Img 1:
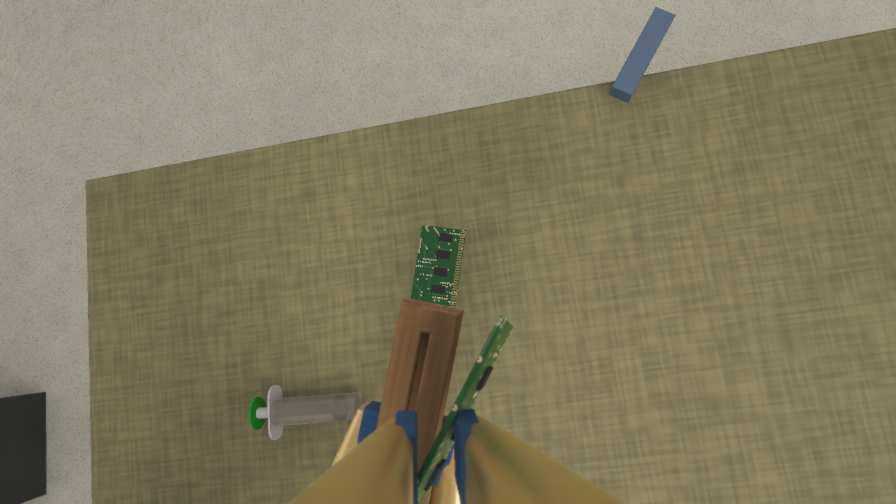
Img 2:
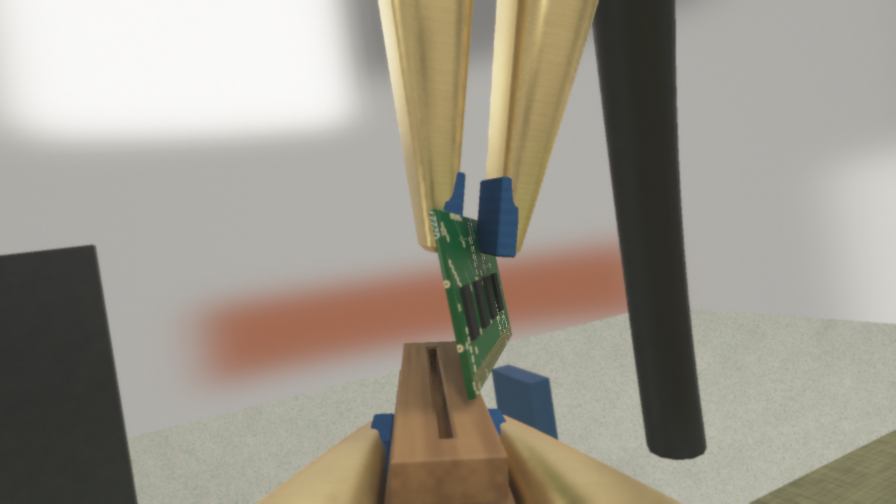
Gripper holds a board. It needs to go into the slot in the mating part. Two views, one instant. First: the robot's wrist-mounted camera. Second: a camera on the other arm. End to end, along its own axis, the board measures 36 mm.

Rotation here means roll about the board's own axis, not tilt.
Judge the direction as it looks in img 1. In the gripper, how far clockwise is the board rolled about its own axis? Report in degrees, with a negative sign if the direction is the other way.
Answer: 30
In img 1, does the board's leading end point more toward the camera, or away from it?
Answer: away
